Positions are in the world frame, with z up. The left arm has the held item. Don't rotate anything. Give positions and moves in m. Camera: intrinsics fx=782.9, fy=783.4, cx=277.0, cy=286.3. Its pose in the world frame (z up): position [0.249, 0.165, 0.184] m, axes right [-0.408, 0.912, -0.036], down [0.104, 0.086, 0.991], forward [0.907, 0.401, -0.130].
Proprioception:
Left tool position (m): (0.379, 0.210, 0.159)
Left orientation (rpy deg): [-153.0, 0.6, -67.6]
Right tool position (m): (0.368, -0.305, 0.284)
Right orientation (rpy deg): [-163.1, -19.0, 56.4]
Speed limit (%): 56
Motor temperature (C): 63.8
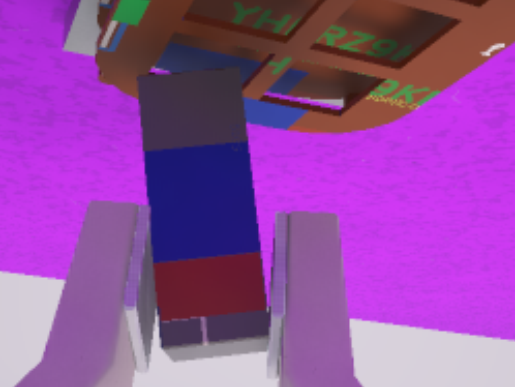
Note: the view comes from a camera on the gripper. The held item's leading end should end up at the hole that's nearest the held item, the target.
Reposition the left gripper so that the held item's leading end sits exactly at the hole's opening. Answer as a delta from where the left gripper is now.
(-0.001, 0.002, -0.005)

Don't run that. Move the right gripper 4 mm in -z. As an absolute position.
(0.368, -0.305, 0.280)
